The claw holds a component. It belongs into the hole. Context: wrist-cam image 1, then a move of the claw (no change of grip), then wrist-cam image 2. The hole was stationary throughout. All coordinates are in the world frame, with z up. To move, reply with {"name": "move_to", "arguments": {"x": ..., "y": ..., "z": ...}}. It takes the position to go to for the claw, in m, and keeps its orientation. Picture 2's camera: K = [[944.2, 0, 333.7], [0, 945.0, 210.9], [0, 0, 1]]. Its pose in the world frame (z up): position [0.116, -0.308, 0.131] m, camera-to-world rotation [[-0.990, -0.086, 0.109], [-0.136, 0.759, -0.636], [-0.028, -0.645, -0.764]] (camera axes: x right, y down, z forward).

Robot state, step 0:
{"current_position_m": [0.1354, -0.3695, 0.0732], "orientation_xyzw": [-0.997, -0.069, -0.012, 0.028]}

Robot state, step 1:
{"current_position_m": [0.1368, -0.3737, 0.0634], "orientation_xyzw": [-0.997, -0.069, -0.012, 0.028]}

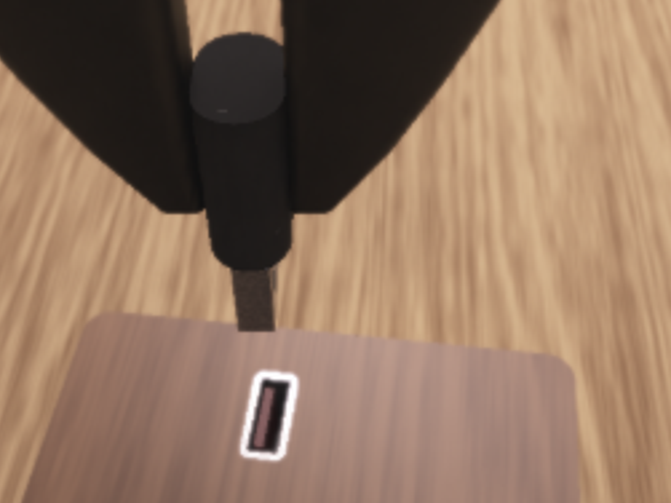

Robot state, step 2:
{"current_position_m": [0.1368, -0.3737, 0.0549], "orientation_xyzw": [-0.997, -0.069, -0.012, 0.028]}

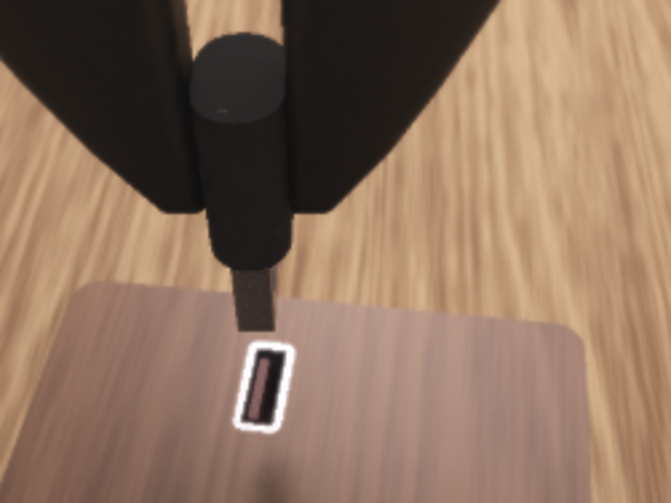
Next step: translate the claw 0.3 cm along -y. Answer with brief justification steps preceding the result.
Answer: Now at [0.1368, -0.3737, 0.0549]
Move by [0.0000, -0.0030, 0.0000]
x: 0.1368 + 0.0000 = 0.1368
y: -0.3737 - 0.0030 = -0.3767
z: 0.0549 + 0.0000 = 0.0549
So: {"name": "move_to", "arguments": {"x": 0.1368, "y": -0.3767, "z": 0.0549}}

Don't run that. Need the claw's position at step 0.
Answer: [0.1354, -0.3695, 0.0732]
